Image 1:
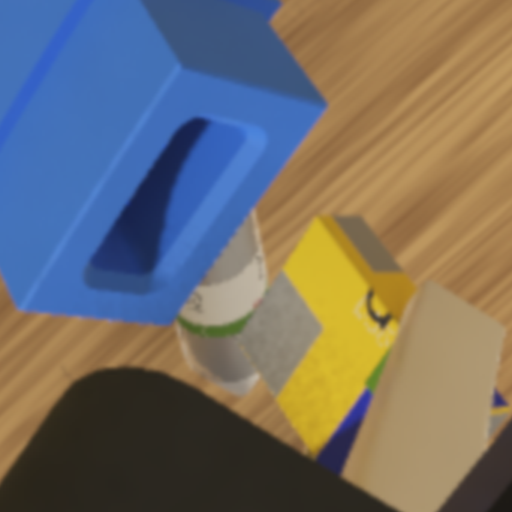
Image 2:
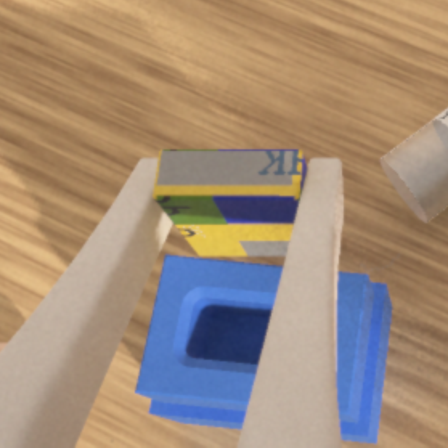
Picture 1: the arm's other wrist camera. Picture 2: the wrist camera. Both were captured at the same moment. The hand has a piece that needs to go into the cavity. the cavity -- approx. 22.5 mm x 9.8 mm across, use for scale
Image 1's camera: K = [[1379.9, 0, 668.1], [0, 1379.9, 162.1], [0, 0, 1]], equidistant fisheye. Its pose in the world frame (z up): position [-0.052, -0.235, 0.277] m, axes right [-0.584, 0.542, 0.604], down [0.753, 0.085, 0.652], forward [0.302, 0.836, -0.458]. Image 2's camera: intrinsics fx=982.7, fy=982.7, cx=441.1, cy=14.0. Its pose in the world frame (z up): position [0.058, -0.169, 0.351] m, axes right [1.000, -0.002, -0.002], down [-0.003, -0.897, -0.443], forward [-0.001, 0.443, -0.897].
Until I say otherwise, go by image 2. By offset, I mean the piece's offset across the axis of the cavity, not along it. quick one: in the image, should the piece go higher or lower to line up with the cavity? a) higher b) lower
b
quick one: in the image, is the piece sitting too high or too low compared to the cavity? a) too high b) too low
a
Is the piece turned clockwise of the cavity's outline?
No.
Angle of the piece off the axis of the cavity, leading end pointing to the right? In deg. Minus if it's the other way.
-0.4
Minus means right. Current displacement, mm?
-1.5 mm
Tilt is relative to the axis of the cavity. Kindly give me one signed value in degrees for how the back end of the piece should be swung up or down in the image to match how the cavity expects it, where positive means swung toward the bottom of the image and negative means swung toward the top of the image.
+2.6°
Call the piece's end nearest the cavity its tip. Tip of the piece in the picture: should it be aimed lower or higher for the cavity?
higher
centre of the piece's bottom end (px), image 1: [296, 277]
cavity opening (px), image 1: [173, 209]
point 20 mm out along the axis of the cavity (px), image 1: [255, 342]
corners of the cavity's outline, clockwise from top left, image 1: [193, 123], [259, 139], [156, 286], [90, 277]
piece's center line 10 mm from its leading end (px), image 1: [342, 341]
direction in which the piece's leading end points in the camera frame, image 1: [-0.62, -0.66, 0.42]
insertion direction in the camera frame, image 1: [-0.60, -0.65, 0.46]
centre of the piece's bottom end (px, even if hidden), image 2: [261, 234]
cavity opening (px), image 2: [253, 331]
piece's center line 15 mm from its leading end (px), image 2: [246, 206]
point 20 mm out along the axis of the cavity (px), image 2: [230, 310]
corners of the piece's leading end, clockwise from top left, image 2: [205, 215], [321, 215], [318, 254], [200, 254]
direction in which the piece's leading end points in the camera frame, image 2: [0.00, 0.48, 0.88]
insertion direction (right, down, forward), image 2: [0.00, 0.44, 0.90]
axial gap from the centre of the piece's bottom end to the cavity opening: 8.5 mm
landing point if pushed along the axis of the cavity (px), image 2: [269, 246]
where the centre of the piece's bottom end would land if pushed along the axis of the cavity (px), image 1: [262, 226]
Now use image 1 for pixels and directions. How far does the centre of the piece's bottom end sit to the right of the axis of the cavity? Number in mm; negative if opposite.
7.6
